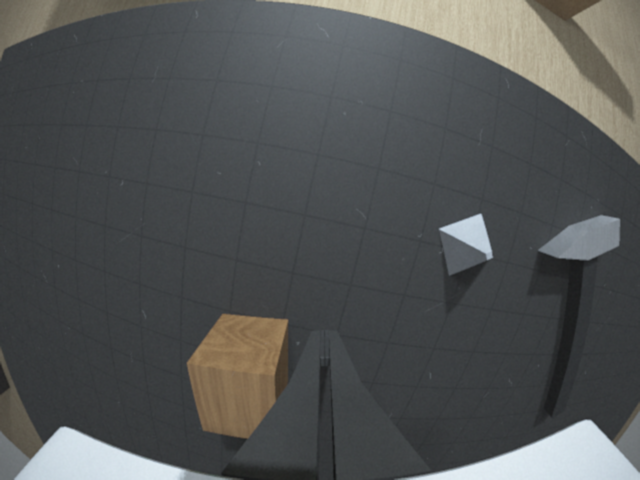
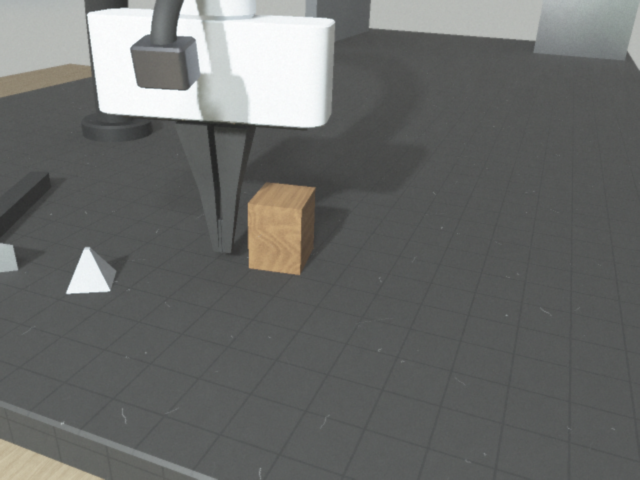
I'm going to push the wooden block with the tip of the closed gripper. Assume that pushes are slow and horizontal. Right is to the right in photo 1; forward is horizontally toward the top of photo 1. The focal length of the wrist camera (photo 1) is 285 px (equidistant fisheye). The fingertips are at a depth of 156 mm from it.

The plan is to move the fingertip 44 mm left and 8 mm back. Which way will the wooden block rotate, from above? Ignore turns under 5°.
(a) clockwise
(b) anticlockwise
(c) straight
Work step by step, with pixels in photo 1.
The push goes from (324, 334) to (249, 343).
In photo 1, it goes mostly left.
The center of mass is at (246, 374). Projected to the push's height, it's at (252, 358).
The push's line passes above the center of mass.
Pushing left, above the center of mass, turns it counterclockwise.
Answer: b

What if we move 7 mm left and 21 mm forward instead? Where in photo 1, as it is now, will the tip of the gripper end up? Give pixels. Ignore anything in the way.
(311, 300)

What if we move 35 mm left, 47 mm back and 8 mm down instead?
(271, 385)
